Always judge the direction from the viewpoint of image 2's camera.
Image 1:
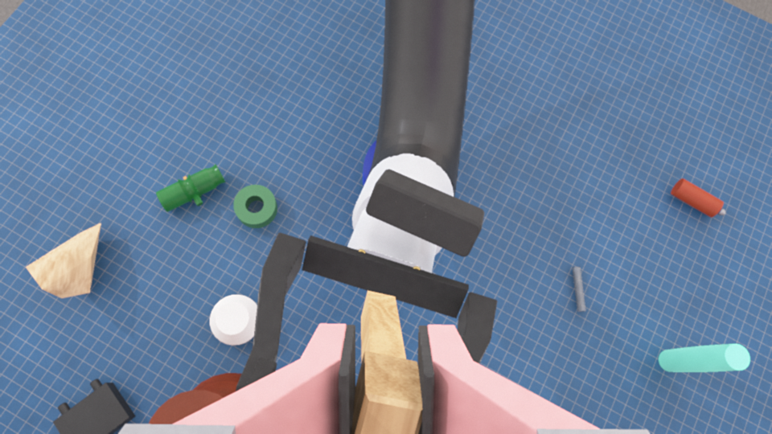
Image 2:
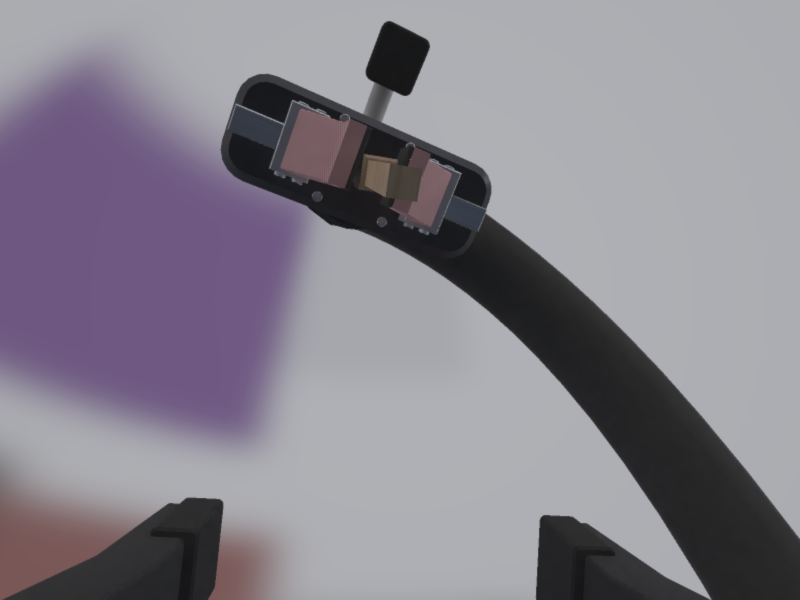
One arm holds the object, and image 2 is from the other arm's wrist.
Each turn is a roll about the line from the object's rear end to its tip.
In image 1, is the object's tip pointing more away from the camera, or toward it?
Away
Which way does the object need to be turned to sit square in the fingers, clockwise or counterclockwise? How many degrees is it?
Clockwise, 13°
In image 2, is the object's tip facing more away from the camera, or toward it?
Toward
